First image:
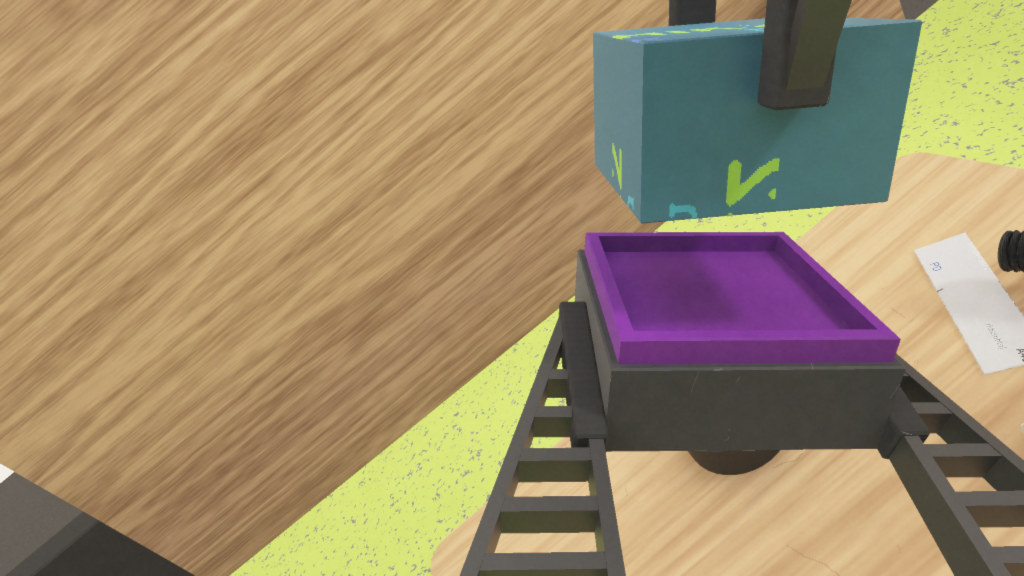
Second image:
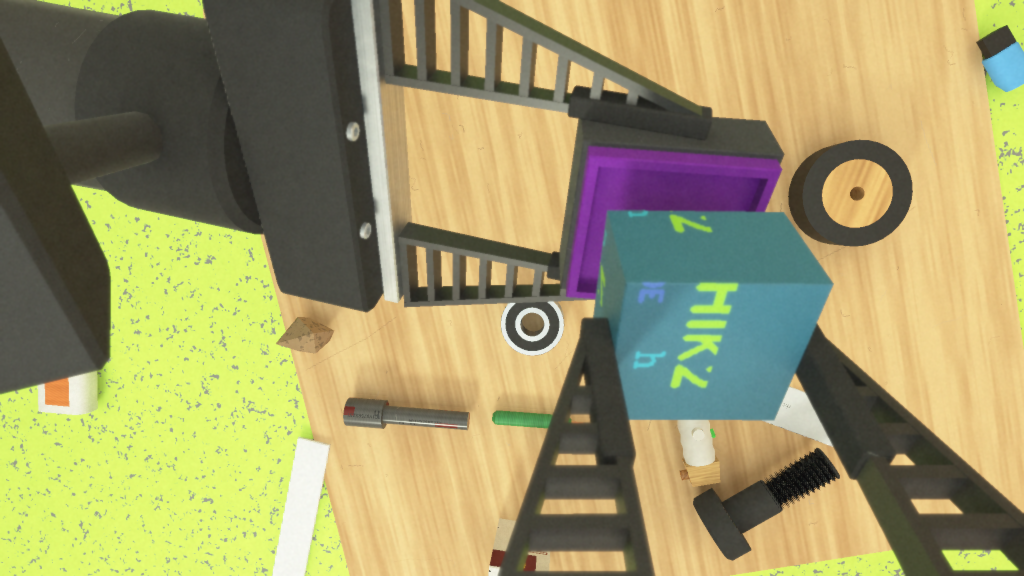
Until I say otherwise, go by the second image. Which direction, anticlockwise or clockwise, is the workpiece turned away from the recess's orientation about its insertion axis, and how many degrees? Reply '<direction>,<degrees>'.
anticlockwise,2

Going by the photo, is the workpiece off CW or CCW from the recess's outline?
It's off 2° CCW.

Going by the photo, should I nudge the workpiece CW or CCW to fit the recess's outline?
Nudge it 2° CW.

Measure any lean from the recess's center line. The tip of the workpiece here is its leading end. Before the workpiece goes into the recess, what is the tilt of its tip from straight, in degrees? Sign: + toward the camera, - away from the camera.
-3°

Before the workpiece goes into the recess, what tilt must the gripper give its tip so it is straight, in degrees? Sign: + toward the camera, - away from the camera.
+3°

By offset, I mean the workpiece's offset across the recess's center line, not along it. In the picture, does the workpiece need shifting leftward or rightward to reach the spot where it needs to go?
It needs shifting leftward.

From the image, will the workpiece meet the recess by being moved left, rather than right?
Yes

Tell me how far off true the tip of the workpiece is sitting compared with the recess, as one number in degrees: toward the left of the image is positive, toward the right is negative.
4°

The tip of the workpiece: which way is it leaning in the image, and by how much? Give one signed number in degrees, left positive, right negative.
4°

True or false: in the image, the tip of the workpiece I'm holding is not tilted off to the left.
False

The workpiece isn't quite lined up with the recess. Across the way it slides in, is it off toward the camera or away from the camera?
toward
